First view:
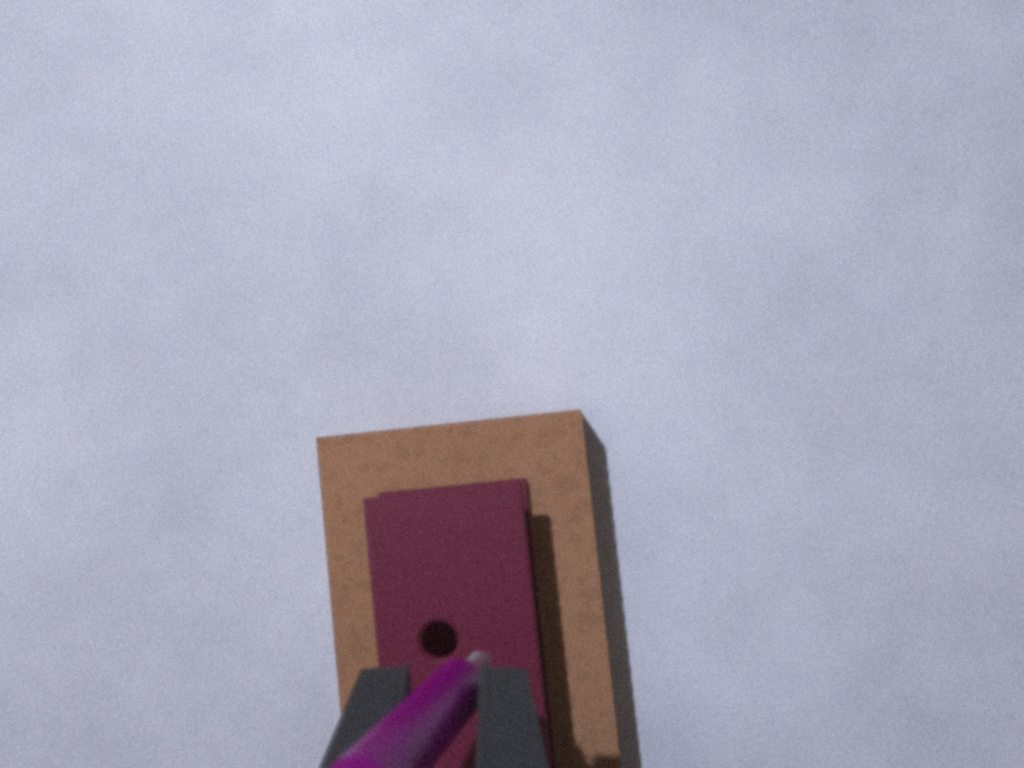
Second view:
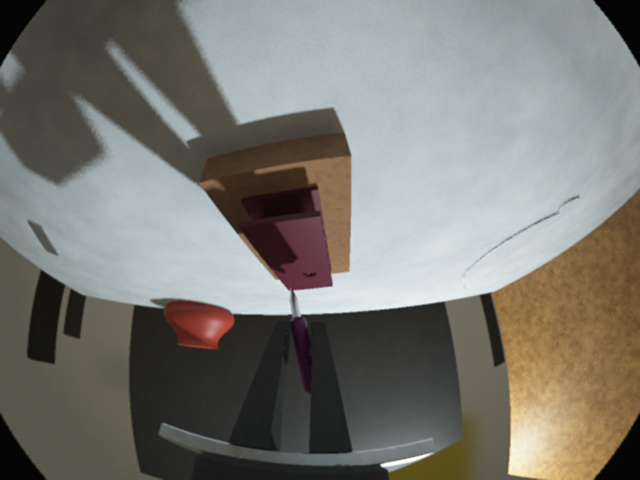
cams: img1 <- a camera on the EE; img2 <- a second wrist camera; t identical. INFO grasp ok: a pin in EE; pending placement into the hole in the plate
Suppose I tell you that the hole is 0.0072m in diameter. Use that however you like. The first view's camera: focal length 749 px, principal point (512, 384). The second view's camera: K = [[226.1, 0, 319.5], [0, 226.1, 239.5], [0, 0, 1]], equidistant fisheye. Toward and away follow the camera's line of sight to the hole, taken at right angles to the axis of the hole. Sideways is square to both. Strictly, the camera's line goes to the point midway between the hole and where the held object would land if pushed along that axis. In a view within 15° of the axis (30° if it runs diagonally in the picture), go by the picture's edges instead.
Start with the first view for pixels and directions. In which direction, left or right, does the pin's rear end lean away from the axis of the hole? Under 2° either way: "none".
left

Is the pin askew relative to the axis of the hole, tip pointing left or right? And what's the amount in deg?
right, 8°

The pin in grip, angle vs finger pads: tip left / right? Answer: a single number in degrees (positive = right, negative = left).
+13

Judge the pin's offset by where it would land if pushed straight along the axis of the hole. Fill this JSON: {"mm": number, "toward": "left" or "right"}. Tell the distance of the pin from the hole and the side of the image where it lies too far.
{"mm": 10, "toward": "right"}

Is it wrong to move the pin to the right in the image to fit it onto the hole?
Yes
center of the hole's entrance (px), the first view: (438, 641)
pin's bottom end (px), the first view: (489, 654)
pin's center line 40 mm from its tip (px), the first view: (414, 736)
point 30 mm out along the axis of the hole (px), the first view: (403, 698)
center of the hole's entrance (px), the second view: (309, 274)
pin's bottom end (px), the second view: (291, 287)
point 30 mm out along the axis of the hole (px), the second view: (313, 326)
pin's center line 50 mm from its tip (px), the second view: (309, 376)
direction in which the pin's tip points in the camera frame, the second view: [-0.22, -0.87, 0.45]
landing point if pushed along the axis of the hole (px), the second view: (290, 275)
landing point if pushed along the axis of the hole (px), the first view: (493, 643)

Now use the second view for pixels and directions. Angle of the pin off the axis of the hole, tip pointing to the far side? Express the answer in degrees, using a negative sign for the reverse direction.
-1

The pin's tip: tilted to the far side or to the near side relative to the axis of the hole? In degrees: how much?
near side, 1°
